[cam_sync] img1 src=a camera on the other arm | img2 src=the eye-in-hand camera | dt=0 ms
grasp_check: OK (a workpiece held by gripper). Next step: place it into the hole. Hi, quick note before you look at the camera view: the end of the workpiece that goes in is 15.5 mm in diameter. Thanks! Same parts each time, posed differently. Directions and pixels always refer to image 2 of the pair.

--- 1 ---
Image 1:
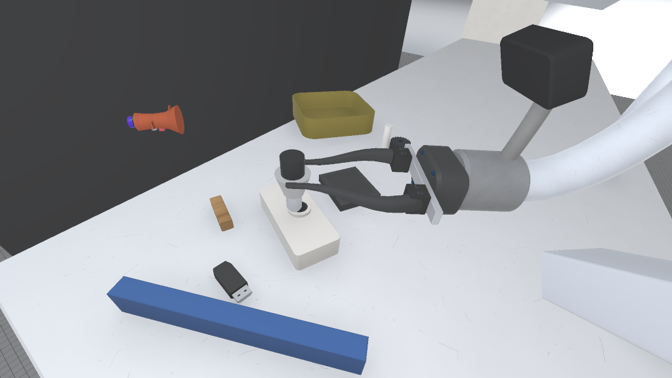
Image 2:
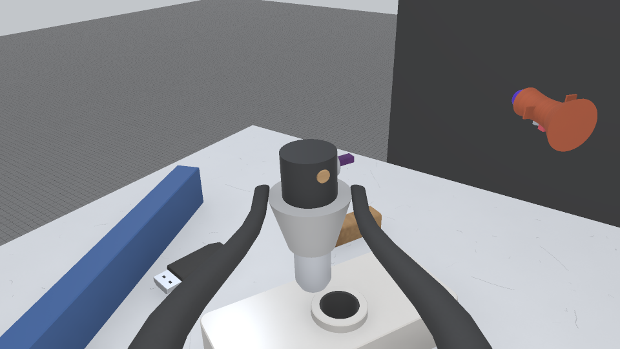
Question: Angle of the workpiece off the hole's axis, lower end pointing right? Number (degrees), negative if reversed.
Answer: 2

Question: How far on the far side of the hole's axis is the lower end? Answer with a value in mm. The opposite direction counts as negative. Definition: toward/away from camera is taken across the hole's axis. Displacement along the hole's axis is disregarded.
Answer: 4

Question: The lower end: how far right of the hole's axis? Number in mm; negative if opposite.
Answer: -11

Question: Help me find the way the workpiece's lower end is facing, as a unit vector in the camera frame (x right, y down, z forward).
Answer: [0.04, 0.88, 0.47]

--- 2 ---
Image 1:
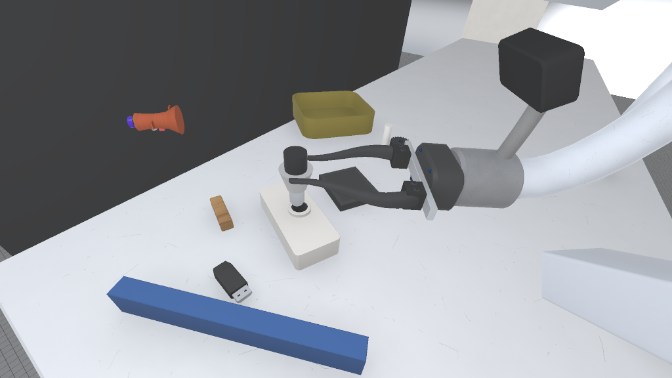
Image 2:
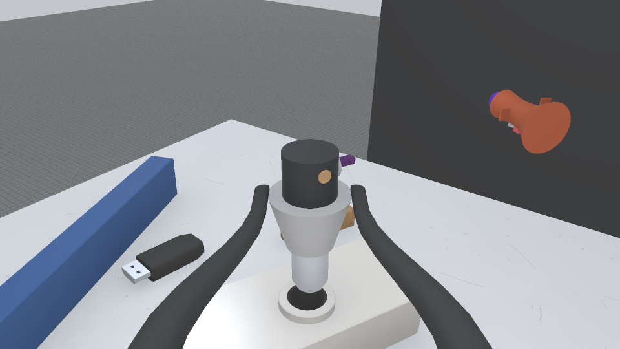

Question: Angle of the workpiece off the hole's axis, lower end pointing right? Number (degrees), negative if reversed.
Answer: 2

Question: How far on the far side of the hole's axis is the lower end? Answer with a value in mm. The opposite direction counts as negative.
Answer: 3

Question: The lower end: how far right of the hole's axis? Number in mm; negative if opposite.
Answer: 1

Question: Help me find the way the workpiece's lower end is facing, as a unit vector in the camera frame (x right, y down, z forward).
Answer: [0.00, 0.88, 0.47]
